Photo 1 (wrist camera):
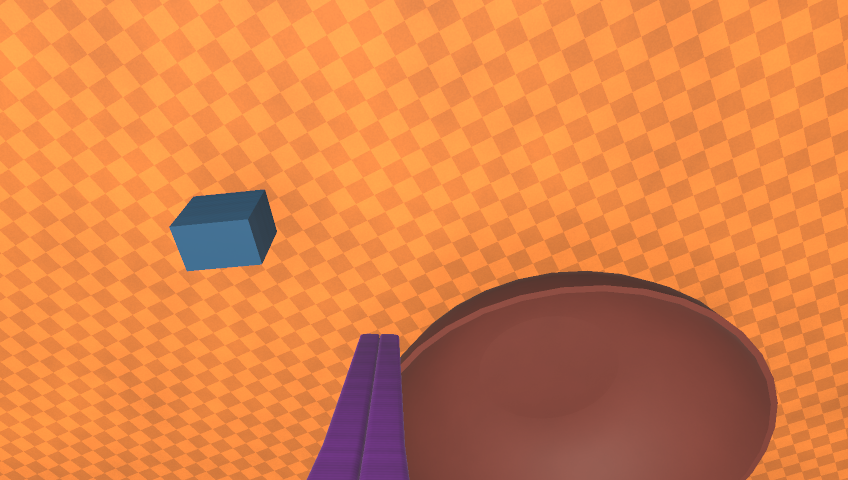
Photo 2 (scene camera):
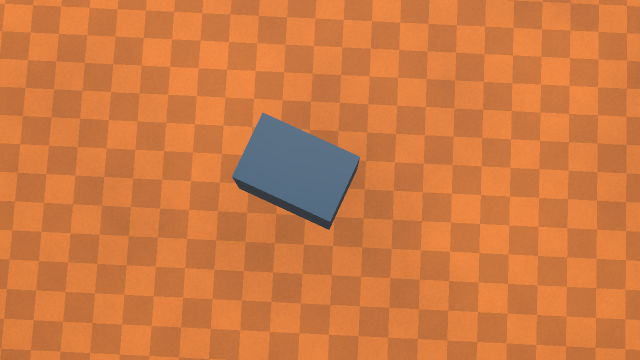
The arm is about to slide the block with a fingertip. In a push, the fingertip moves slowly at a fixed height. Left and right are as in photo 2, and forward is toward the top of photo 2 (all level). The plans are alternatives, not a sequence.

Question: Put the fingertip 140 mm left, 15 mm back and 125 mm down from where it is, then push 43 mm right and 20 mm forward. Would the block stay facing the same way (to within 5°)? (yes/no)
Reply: no

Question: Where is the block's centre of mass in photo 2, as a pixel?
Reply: [297, 173]

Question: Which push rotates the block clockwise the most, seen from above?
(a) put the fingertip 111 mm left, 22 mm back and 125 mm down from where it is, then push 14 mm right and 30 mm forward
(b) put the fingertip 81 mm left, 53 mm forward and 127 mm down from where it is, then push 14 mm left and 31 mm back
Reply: (a)

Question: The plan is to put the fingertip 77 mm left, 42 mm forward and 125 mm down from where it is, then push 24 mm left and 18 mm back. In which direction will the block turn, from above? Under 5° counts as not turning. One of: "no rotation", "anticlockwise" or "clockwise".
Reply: anticlockwise

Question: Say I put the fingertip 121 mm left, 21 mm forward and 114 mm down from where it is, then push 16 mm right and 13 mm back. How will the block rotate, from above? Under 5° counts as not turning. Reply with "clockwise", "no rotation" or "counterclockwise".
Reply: counterclockwise

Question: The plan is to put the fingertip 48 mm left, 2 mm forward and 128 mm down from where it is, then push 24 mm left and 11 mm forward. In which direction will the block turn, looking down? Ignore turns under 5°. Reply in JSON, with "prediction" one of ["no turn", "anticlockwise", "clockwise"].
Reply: {"prediction": "anticlockwise"}

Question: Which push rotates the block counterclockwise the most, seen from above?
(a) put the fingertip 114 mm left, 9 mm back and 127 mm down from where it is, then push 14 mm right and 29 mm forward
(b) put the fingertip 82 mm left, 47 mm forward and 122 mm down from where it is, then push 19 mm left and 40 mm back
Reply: (b)

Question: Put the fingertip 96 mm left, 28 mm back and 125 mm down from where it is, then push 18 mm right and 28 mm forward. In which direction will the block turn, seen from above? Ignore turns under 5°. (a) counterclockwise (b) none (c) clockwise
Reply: a

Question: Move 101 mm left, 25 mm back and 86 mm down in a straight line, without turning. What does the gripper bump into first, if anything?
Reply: Nothing
